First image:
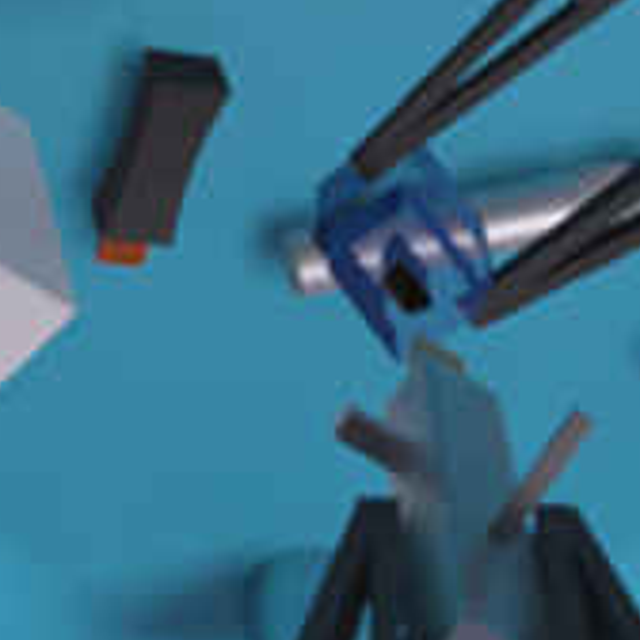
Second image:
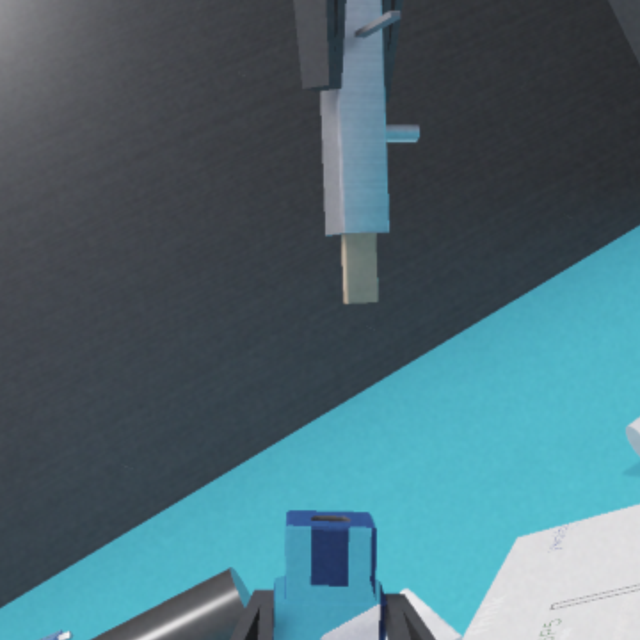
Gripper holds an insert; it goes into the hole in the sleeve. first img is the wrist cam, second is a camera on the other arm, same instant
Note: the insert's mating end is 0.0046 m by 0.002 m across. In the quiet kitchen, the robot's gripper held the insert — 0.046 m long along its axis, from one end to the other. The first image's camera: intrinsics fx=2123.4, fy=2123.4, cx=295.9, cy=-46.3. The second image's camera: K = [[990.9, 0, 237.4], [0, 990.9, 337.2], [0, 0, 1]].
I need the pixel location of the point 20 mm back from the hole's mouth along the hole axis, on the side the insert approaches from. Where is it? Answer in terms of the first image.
(409, 369)

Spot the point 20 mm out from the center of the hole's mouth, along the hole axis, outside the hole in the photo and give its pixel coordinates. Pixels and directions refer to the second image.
(332, 374)

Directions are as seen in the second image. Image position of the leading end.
(359, 302)

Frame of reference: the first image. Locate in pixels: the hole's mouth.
(405, 289)

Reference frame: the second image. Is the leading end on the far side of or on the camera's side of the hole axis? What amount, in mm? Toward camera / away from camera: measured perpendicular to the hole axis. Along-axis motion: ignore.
4.1 mm to the camera's side

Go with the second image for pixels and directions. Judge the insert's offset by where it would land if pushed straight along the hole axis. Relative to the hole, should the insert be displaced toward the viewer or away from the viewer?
Away from the viewer

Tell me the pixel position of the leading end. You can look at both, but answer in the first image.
(433, 354)

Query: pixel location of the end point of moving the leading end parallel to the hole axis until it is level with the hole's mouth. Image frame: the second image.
(354, 527)

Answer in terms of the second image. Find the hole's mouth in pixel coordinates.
(330, 518)

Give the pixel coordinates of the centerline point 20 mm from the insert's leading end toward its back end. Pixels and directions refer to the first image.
(451, 473)

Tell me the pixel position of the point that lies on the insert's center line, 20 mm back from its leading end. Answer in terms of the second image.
(354, 149)

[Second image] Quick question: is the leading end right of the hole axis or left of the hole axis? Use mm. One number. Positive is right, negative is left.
3.4

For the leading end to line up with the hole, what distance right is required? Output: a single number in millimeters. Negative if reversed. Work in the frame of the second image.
-3.4

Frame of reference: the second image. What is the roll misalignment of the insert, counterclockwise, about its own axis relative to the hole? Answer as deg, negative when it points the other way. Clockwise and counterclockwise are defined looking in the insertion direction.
21

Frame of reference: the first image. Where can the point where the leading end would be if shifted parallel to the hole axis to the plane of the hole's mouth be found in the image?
(423, 236)

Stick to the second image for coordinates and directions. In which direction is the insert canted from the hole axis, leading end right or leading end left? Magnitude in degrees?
3° right

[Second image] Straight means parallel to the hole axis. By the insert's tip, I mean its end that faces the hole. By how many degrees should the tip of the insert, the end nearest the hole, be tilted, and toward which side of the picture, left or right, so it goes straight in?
3° to the left

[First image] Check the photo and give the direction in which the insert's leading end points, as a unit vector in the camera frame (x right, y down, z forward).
[0.00, -0.22, 0.98]

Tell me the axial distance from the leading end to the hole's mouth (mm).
29.9

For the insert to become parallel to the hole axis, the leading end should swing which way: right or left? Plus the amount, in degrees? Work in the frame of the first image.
2° right

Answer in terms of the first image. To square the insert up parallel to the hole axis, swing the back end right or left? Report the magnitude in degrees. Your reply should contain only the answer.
2° left
